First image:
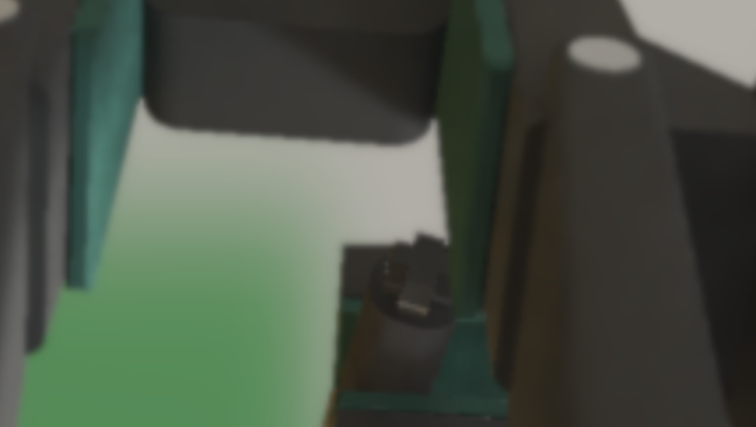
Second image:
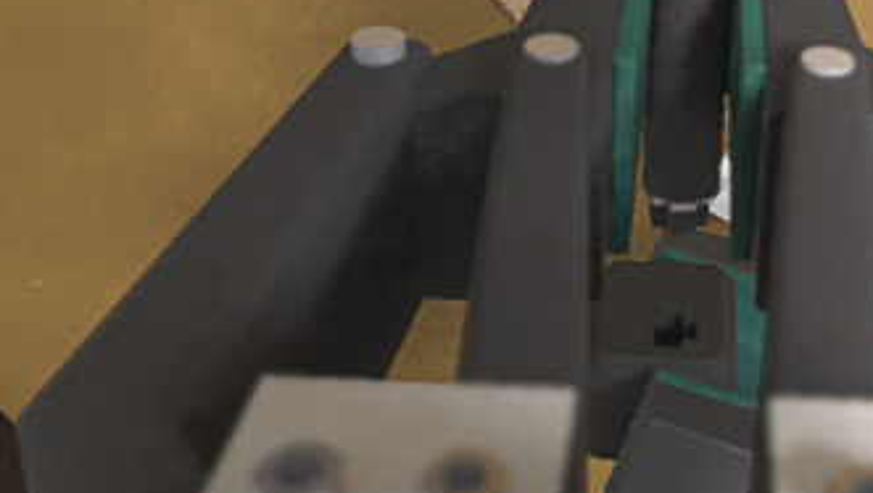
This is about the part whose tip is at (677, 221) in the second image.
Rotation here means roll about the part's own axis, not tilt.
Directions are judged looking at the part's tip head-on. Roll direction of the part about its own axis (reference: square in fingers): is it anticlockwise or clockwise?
clockwise

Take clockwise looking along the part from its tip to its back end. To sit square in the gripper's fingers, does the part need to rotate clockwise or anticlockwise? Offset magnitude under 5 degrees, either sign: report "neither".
anticlockwise

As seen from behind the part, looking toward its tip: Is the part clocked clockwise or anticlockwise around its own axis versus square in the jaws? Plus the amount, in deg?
10 degrees anticlockwise
